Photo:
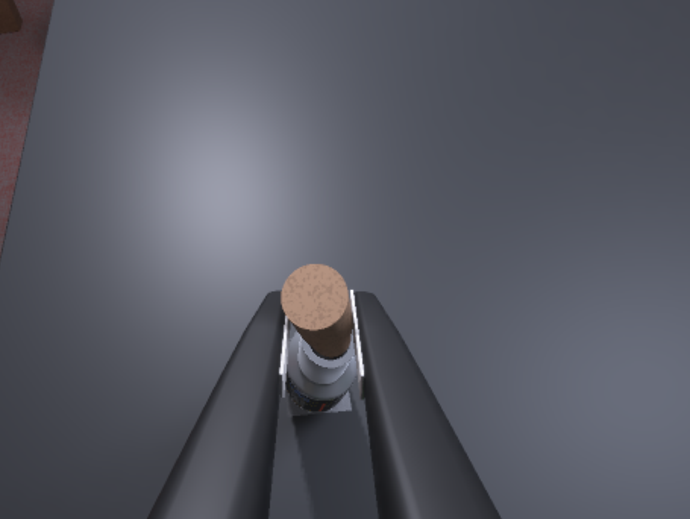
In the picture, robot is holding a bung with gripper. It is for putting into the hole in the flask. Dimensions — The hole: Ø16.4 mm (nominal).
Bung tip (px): [330, 335]
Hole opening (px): [329, 337]
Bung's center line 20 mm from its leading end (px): [322, 314]
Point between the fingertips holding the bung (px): [320, 298]
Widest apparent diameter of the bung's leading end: 42 px
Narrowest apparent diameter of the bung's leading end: 40 px
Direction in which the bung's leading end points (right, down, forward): [0.20, 0.58, 0.79]
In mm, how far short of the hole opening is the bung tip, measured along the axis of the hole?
Hard to tell from nearly end-on: about 31 to 51 mm. A side view would help.
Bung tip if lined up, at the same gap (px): [339, 308]
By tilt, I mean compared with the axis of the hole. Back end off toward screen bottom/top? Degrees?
Toward screen top, 2°
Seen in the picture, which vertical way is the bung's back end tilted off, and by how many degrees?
Up, 2°
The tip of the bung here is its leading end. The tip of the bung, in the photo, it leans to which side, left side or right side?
right
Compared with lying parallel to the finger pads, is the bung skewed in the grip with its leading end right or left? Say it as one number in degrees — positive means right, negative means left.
8
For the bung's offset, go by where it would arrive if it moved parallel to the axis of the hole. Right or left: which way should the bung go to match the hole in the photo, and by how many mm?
Right, 3.1 mm
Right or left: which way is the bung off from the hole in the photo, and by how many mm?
Left, 3.1 mm
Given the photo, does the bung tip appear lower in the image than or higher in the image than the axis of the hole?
Lower
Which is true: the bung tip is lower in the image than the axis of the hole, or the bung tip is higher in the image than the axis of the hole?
Lower
